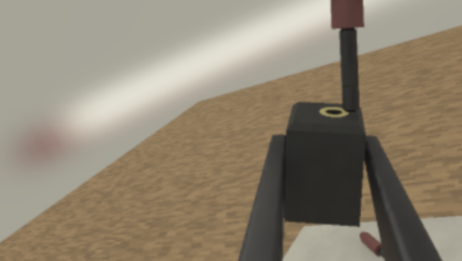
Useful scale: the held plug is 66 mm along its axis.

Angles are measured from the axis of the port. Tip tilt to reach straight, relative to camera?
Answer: 10.0° away from the camera.
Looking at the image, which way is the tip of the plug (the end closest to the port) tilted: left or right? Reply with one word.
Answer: right
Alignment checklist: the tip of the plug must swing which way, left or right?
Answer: left
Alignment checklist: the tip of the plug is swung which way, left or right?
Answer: right
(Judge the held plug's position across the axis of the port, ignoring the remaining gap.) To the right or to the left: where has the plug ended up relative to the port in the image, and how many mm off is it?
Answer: To the right, 6 mm
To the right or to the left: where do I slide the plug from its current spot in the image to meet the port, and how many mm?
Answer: To the left, 6 mm
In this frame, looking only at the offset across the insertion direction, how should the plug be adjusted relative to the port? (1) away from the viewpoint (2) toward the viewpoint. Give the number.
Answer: 1
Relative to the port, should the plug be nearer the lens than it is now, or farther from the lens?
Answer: Farther
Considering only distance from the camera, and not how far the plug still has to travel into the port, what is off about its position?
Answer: It is too close to the camera
